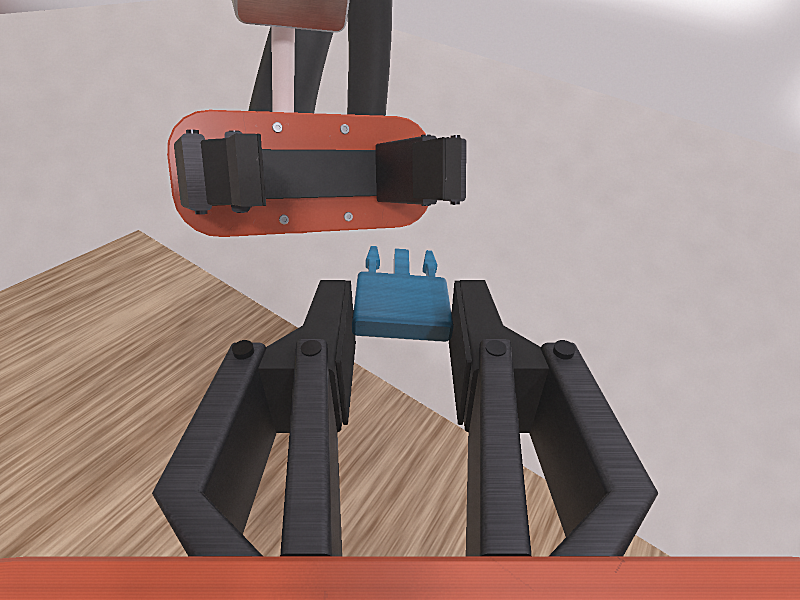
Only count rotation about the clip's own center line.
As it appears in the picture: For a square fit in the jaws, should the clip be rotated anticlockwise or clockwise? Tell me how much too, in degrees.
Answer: anticlockwise, 5.3°
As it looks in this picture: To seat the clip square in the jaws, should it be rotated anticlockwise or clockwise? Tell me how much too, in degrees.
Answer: anticlockwise, 5.3°
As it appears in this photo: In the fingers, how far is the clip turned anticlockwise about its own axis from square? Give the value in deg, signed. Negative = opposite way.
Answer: -5.3
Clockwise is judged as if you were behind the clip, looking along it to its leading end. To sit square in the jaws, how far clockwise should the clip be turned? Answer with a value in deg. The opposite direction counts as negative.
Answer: -5.3
